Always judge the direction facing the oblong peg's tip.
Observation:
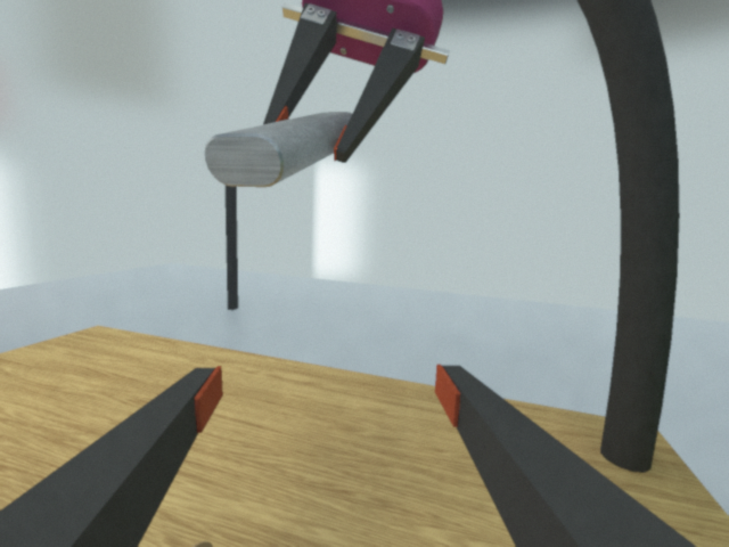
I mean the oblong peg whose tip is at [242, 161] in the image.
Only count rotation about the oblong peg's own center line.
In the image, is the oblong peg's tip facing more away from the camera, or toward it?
toward
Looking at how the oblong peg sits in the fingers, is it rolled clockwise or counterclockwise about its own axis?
counterclockwise
